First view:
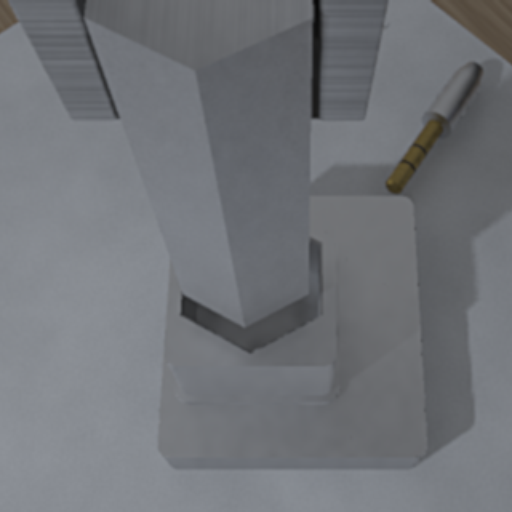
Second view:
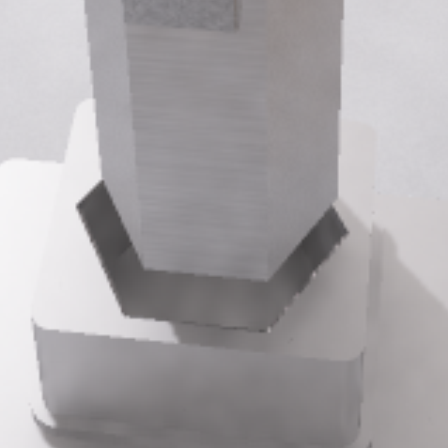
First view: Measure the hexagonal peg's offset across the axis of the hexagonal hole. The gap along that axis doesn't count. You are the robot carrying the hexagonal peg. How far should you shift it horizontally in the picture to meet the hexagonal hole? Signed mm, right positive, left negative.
+0.9 mm

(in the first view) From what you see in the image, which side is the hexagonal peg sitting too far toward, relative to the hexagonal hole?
The left

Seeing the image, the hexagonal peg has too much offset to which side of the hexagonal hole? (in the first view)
The left

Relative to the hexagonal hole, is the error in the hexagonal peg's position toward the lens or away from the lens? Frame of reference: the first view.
Away from the lens

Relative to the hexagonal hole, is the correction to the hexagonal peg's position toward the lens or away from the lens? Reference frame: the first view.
Toward the lens

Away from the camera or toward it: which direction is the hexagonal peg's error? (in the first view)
Away from the camera.
